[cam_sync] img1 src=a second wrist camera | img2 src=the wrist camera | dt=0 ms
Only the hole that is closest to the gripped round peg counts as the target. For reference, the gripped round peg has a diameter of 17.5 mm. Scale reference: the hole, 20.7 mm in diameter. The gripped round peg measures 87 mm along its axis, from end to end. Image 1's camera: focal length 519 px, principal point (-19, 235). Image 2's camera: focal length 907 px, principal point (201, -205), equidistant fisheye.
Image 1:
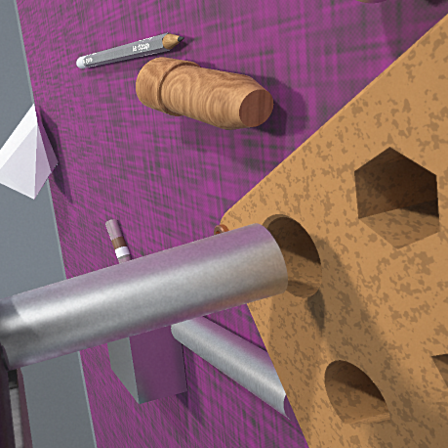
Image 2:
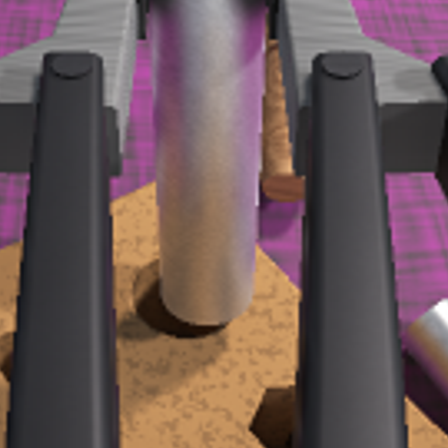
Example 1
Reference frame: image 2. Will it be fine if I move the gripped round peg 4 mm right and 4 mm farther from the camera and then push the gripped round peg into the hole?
Not yet. That move goes the wrong way. Swing the gripped round peg's back end 8 degrees right and 7 degrees closer to the camera, pivoting on its tip. Move the gripped round peg 4 mm left and 4 mm farther from the camera. Then slide it straight in.
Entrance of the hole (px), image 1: (287, 258)
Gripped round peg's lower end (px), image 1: (267, 258)
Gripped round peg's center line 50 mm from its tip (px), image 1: (64, 317)
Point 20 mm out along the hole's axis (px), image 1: (212, 277)
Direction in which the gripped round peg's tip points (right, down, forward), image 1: [0.95, -0.30, -0.11]
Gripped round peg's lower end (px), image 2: (207, 290)
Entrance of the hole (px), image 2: (183, 292)
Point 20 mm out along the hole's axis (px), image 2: (195, 238)
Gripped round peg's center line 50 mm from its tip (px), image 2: (207, 88)
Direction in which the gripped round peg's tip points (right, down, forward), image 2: [0.00, 0.95, 0.32]
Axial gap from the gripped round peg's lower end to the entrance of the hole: 8 mm
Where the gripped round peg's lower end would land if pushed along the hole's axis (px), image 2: (202, 311)
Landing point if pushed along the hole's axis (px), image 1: (299, 249)
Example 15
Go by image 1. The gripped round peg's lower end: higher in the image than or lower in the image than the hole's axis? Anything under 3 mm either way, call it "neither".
neither
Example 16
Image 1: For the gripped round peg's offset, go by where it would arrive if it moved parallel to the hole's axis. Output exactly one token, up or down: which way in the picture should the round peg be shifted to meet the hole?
down
